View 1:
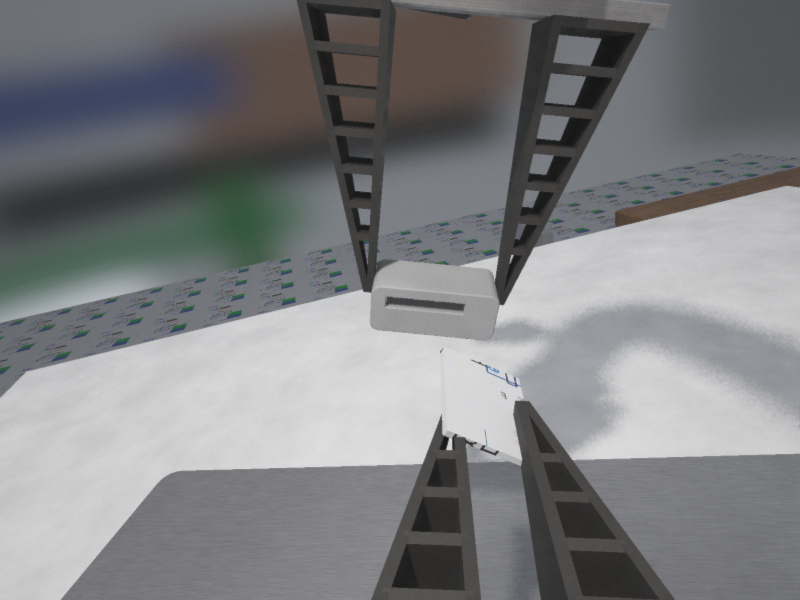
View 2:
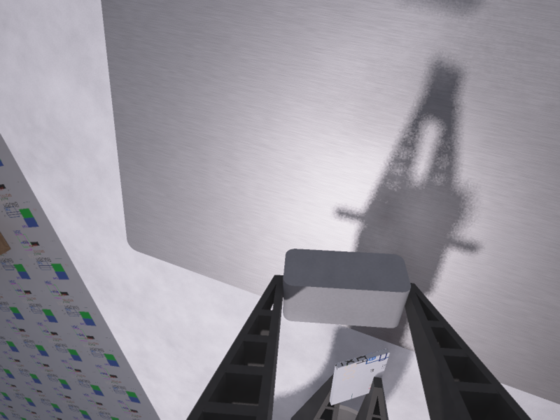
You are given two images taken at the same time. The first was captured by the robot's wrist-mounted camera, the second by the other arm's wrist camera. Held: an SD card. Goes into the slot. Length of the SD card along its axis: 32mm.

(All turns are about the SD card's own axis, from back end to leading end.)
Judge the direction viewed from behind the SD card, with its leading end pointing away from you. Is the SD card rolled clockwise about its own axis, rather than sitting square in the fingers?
yes
